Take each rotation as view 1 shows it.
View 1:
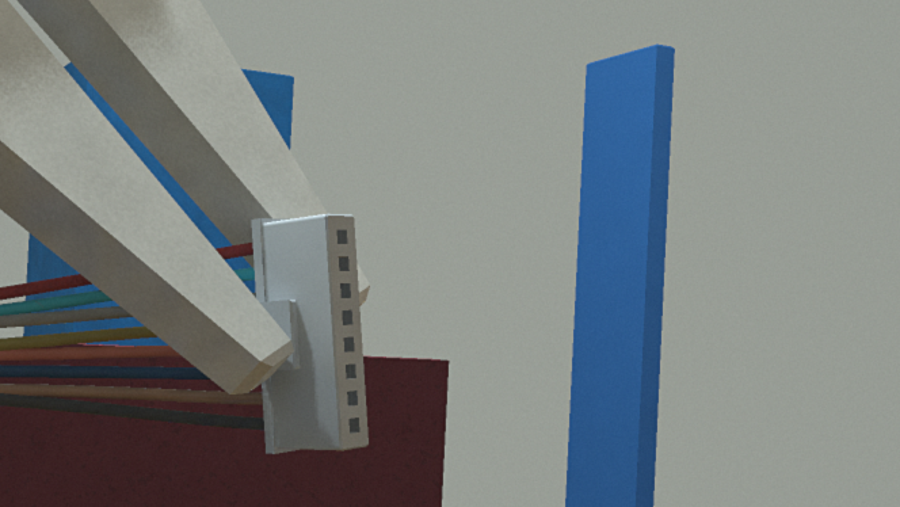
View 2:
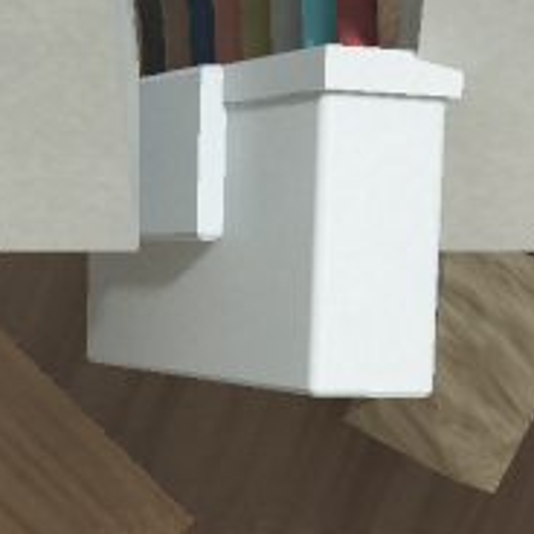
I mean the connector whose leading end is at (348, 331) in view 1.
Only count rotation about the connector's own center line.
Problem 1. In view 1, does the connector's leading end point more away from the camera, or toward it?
Toward

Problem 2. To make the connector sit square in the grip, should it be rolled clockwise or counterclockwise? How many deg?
Counterclockwise, 22 degrees
